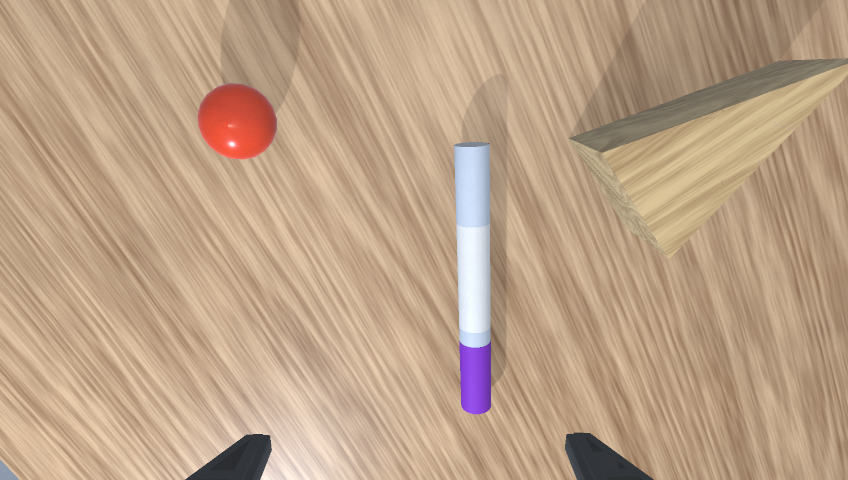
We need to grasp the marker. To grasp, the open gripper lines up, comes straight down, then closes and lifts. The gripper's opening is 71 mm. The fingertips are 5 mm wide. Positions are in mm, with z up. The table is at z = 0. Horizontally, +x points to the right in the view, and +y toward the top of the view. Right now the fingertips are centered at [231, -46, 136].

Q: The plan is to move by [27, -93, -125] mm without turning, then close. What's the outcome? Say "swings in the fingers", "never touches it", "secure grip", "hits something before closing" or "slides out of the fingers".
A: never touches it
